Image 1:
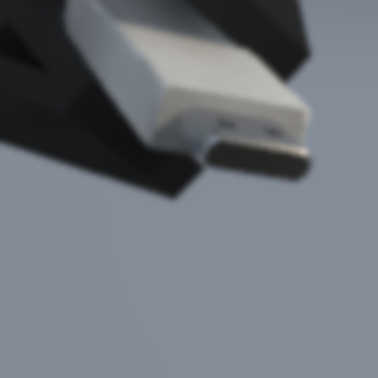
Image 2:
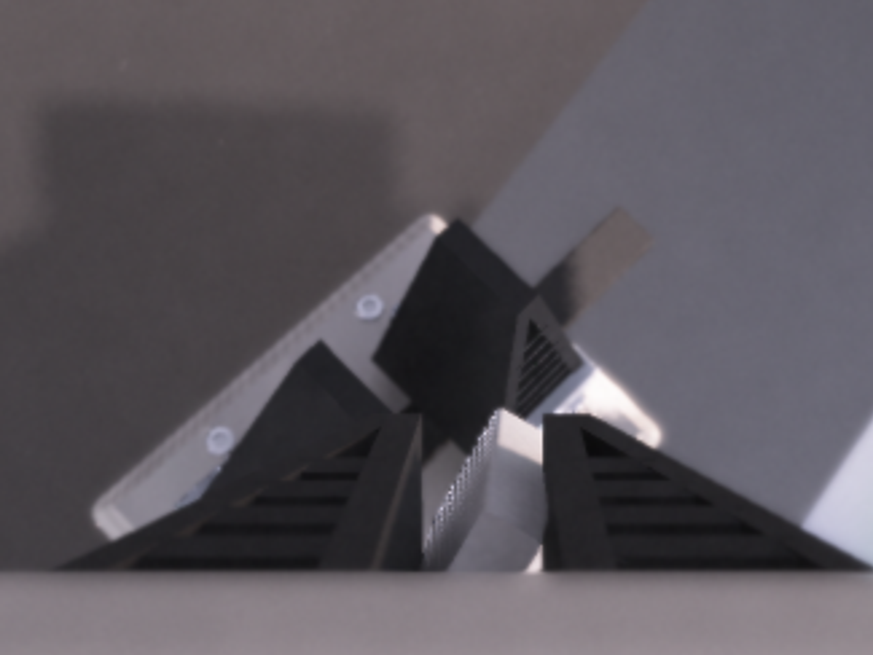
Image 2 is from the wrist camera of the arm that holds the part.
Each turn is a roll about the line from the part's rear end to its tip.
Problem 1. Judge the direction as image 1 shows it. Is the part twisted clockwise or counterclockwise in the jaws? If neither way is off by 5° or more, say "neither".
Counterclockwise
